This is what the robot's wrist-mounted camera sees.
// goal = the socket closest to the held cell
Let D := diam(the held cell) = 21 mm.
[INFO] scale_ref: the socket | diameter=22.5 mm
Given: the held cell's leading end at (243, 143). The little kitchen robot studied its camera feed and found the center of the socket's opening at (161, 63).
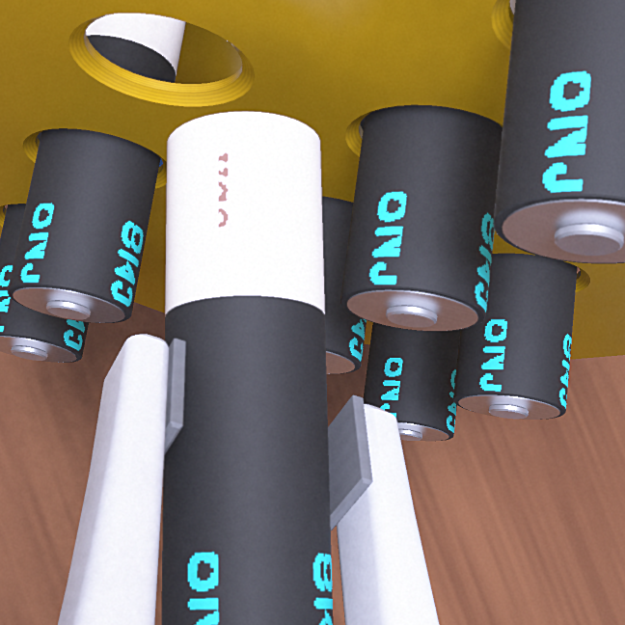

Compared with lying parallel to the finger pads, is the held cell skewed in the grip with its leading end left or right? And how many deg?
13 degrees left
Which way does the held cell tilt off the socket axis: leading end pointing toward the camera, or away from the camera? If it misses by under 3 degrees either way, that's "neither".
neither
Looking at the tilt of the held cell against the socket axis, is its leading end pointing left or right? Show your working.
Leading end at (243, 143)
50 mm back along its center line: (246, 511)
If it were straight, that would be at (183, 506)
The difference has a component of 62.3 px right
At about 7.94 px/mm, that's 62.3 / 7.94 = 7.8 mm
Its rear end leans asin(7.8 / 50) = 9° that way, so its leading end points left
=> Left
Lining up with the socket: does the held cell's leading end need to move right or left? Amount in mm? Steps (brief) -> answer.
Leading end at (243, 143), socket at (161, 63)
Gap along the axis ≈ 10.2 mm
Pushed straight in, it lands at (254, 76)
Its miss has a component of 93.9 px right
Scale that way ≈ 7.18 px/mm
Offset = 93.9 / 7.18 = 13.1 mm
=> 13.1 mm left
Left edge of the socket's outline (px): (82, 48)
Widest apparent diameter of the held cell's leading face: 153 px
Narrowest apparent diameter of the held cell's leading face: 63 px
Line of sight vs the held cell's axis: 66 degrees
